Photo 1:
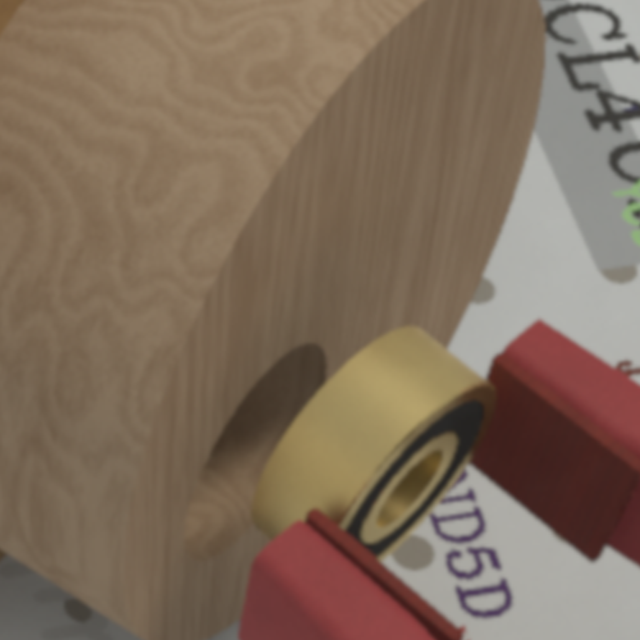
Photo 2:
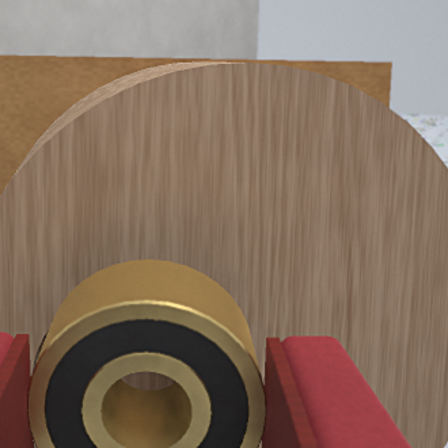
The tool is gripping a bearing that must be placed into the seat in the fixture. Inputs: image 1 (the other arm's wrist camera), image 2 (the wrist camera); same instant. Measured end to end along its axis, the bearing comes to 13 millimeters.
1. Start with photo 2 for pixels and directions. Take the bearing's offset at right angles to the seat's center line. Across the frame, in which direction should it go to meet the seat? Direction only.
left
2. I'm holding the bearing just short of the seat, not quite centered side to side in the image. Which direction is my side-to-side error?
Rightward.
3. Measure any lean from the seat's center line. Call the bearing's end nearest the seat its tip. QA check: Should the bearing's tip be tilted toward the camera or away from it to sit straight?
The tip should be tilted 3° away from the camera.
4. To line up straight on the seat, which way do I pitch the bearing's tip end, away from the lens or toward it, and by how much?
Away from the lens, 3°
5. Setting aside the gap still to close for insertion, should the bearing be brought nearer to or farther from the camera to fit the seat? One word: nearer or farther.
farther
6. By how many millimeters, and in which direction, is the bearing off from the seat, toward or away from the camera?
10.0 mm toward the camera
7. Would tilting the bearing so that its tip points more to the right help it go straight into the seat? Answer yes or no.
no
